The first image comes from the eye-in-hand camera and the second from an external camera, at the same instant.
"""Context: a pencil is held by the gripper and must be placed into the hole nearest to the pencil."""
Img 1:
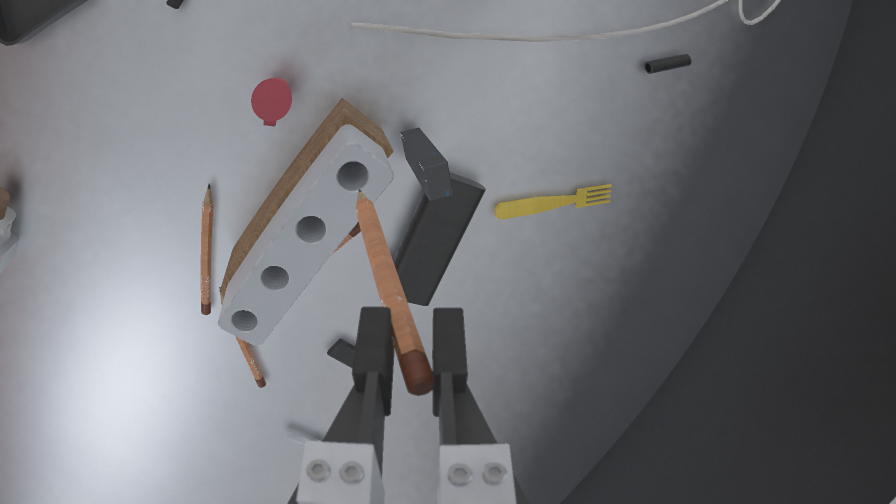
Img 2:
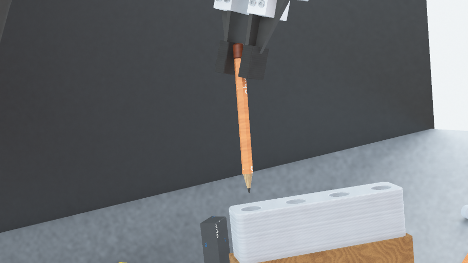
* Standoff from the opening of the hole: 12.1 mm
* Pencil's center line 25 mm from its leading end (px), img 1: x=367, y=215
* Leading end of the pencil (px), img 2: x=249, y=192
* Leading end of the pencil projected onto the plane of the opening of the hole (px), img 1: x=357, y=181
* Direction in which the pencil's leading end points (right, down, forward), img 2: [0.07, 1.00, 0.00]
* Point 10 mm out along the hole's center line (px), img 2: x=249, y=196

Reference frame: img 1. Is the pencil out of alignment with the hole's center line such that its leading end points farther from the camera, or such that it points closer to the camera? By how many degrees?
8° closer

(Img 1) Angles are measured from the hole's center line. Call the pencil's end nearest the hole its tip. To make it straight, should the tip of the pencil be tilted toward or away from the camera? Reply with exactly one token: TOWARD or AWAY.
AWAY
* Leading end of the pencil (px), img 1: x=359, y=190

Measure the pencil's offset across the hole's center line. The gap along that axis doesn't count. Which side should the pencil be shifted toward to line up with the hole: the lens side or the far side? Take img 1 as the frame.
the lens side
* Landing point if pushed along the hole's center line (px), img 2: x=250, y=207

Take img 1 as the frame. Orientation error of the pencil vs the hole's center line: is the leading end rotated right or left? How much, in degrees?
2° left

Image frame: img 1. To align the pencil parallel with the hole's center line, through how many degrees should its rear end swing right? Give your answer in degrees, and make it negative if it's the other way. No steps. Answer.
-2
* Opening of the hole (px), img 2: x=250, y=208
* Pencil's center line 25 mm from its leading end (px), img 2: x=246, y=162
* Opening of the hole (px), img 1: x=353, y=176
